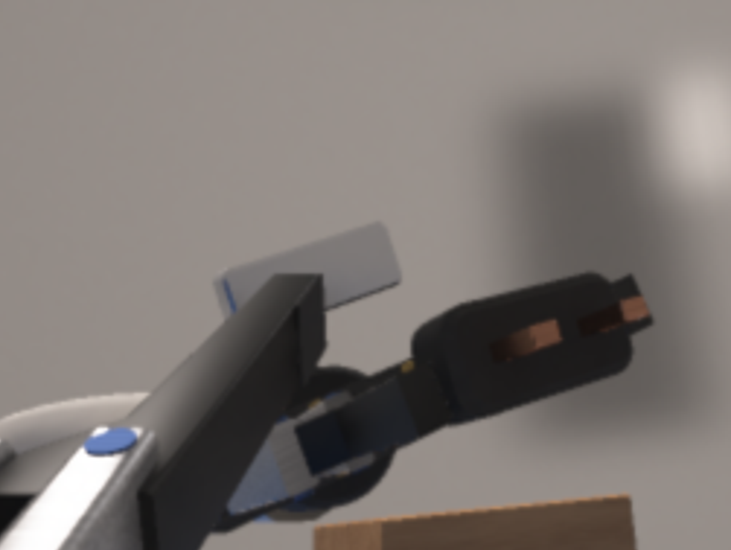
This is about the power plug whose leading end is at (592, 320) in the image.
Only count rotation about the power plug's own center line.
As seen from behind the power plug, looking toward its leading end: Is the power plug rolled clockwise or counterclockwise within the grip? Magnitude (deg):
7 deg counterclockwise
